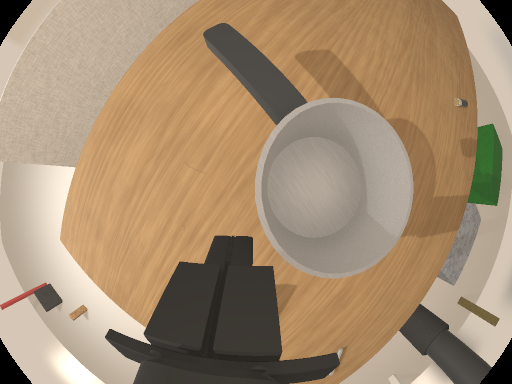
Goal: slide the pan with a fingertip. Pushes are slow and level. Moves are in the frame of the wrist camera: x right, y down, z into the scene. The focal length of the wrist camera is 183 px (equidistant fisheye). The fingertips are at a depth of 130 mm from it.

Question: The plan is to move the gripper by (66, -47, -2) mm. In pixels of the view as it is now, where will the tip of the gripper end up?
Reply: (324, 184)

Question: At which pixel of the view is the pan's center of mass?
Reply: (323, 181)

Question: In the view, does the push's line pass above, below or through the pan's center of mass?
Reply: Through it

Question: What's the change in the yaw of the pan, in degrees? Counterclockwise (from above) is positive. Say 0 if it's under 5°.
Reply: 0

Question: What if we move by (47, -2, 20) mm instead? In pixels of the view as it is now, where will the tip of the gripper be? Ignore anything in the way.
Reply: (292, 238)

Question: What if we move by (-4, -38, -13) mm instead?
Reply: (224, 197)
